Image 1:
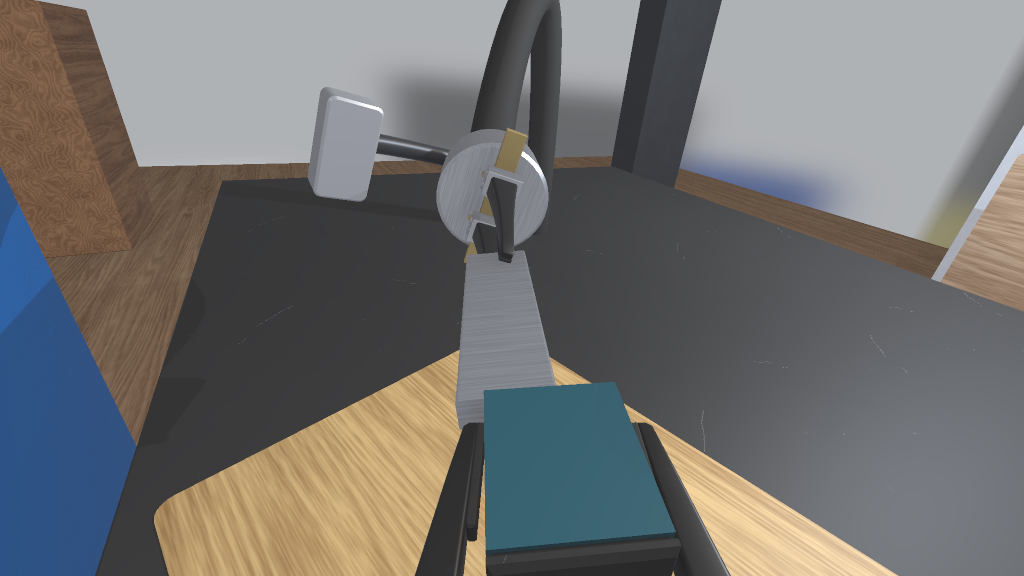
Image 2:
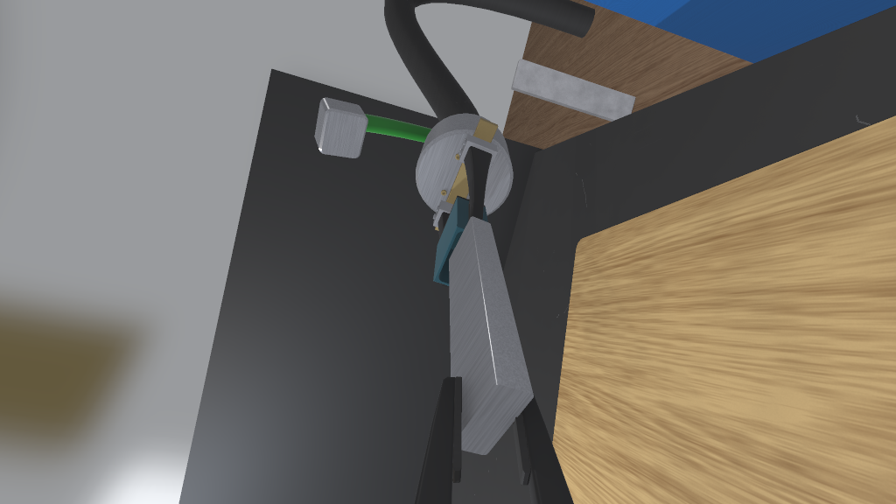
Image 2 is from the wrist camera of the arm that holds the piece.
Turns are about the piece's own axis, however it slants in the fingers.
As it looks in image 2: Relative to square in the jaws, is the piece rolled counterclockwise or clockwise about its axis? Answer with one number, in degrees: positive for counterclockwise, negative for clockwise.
-23
